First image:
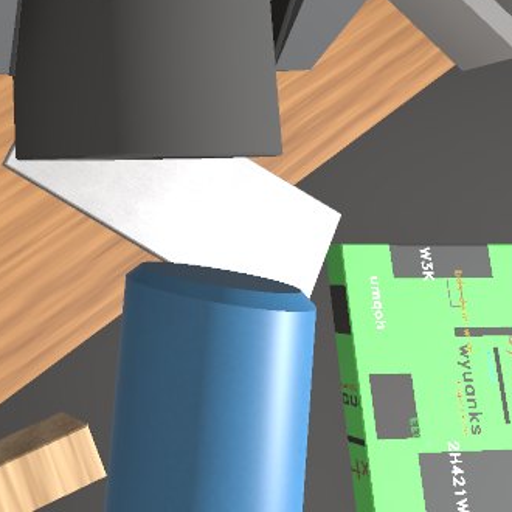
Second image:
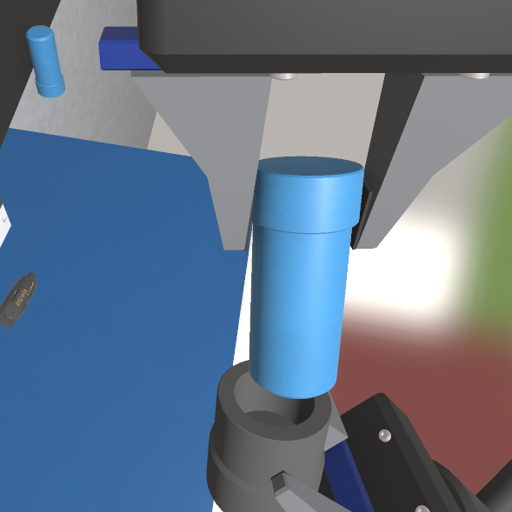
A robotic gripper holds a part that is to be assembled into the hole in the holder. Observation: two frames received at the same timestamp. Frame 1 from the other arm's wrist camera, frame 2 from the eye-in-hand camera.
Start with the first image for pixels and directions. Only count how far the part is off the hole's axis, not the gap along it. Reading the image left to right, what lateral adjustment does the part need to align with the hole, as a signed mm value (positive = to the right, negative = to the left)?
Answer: -10 mm
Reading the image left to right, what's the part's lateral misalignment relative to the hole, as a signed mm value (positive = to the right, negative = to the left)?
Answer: +10 mm
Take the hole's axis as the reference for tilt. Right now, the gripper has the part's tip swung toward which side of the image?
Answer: Right
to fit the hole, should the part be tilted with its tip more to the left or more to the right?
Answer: left
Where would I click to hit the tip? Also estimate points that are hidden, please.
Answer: (218, 276)
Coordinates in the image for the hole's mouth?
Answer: (144, 158)
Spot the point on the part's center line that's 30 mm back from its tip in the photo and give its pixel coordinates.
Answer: (201, 485)
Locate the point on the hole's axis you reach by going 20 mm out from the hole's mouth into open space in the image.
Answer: (151, 292)
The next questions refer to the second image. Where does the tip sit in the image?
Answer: (291, 376)
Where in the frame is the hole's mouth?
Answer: (273, 395)
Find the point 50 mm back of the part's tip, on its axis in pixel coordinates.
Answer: (301, 223)
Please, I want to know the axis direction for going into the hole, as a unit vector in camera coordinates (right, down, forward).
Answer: [-0.02, 0.89, 0.46]
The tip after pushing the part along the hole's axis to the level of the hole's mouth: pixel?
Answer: (284, 416)
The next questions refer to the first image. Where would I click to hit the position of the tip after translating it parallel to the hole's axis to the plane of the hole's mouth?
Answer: (210, 157)
